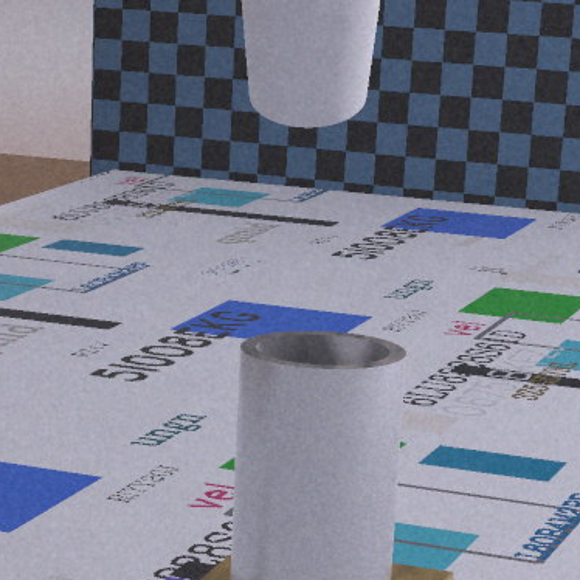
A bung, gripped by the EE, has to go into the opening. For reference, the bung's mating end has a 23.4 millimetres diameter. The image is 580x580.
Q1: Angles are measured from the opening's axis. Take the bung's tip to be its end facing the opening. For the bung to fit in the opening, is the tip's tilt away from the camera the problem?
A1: Yes
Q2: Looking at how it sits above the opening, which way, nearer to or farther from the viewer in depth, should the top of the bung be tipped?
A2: Away from the viewer
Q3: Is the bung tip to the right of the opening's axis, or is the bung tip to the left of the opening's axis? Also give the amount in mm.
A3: Left, 5 mm
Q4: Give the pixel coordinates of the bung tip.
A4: [307, 94]
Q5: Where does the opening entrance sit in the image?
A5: [323, 349]
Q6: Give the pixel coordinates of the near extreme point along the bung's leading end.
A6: [306, 127]
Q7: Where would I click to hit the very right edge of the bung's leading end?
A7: [366, 96]
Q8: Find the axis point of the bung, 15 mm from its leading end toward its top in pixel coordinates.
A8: [310, 17]
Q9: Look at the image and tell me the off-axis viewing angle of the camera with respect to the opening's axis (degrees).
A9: 77°
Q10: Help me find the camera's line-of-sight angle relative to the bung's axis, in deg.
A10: 57°
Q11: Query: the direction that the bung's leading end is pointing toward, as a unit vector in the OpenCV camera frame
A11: [0.04, 0.71, 0.70]
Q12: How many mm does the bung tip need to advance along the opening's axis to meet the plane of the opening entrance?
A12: 44 mm
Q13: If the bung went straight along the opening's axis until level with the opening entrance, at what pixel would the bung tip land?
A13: [294, 346]
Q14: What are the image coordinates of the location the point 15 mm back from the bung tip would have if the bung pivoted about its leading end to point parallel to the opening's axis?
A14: [312, 5]
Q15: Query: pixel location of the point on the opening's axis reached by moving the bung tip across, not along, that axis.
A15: [337, 96]
